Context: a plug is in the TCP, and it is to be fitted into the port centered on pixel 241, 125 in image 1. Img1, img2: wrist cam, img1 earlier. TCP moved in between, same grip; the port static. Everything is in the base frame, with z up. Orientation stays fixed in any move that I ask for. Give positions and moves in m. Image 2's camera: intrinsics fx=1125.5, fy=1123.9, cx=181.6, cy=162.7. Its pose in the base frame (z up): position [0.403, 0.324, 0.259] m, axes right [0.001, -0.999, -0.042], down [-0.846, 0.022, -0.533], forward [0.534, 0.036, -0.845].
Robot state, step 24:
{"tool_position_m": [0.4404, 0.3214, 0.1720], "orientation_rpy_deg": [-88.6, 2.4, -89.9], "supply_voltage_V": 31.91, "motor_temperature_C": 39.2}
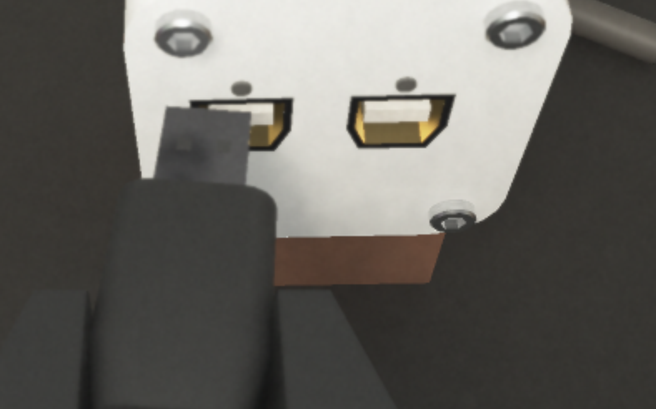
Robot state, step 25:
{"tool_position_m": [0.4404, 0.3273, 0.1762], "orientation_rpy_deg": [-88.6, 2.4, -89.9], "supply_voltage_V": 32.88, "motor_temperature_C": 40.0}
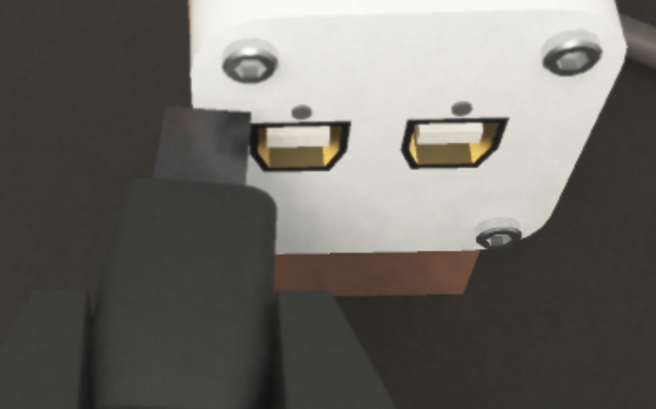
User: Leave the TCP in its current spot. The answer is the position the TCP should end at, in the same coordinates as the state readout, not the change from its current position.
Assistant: [0.4404, 0.3273, 0.1762]
